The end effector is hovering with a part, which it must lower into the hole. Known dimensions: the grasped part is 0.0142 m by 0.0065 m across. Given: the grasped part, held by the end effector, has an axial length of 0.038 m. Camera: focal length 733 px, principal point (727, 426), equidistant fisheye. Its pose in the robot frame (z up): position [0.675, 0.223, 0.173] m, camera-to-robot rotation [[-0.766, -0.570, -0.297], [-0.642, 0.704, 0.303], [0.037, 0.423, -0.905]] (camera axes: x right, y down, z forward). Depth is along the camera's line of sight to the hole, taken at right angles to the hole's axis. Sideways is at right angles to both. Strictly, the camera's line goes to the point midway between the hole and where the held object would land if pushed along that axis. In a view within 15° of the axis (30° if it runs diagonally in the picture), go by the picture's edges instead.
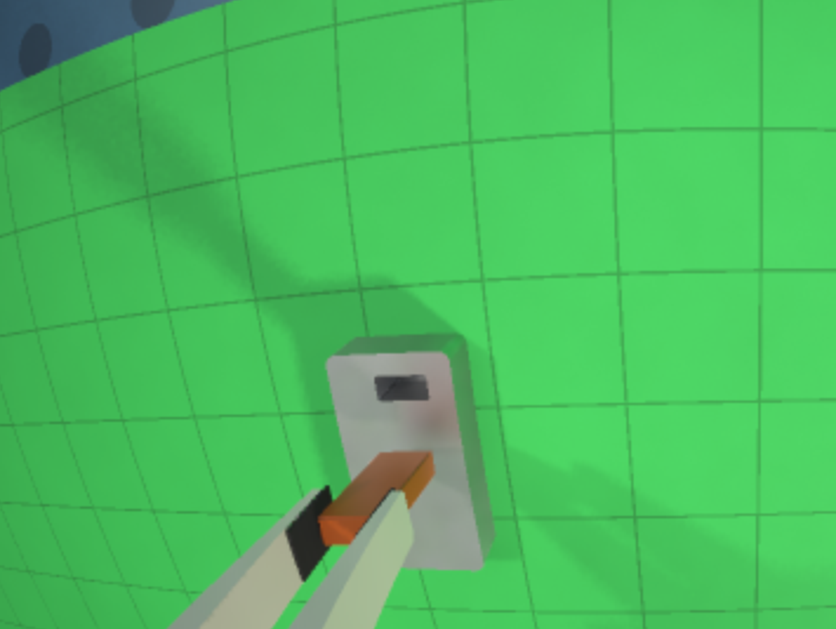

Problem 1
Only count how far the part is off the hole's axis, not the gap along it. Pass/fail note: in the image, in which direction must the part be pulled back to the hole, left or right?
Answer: Left

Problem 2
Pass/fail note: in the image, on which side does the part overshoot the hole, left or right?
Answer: Right

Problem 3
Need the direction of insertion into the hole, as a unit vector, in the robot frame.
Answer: [0.00, 0.00, -1.00]

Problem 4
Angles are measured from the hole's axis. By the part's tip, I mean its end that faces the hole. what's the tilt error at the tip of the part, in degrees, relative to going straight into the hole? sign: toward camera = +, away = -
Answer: -7.0°

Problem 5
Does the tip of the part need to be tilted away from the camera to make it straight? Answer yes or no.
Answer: no

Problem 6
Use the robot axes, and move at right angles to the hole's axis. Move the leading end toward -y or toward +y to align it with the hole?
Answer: -y

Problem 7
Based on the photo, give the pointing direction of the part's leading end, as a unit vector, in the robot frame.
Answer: [-0.03, 0.13, -0.99]

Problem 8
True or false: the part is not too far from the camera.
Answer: False
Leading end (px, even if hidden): (407, 463)
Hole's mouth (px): (401, 388)
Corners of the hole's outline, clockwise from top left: (373, 376), (425, 374), (429, 400), (378, 401)
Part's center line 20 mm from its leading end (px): (380, 495)
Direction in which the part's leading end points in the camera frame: [-0.09, -0.31, 0.95]
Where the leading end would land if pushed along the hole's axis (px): (419, 446)
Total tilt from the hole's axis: 7.5°
